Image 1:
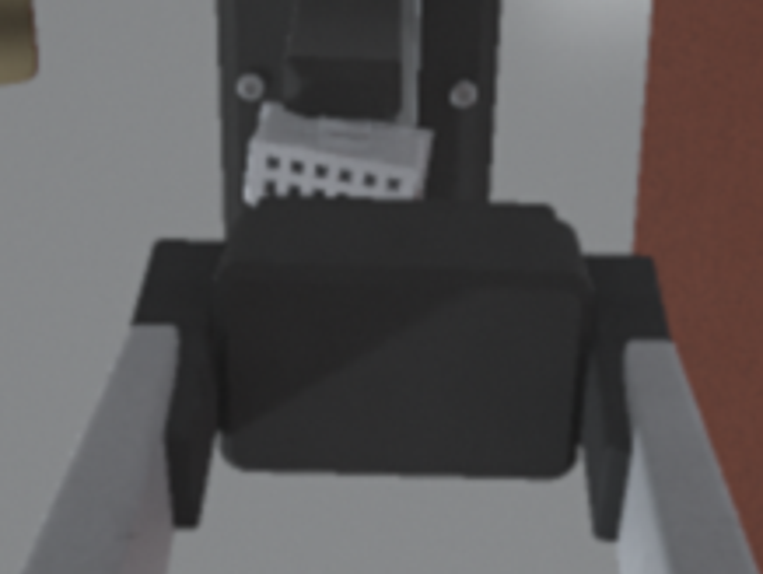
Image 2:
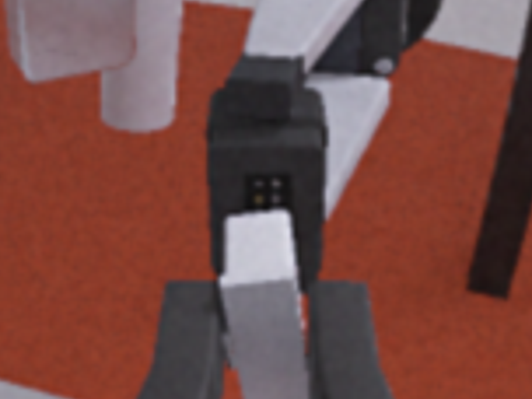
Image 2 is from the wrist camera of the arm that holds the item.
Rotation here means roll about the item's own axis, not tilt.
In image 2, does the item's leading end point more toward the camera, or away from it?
away

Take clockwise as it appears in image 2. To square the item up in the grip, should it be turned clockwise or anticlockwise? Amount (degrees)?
7.4 degrees clockwise

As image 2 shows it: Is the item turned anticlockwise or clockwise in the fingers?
anticlockwise
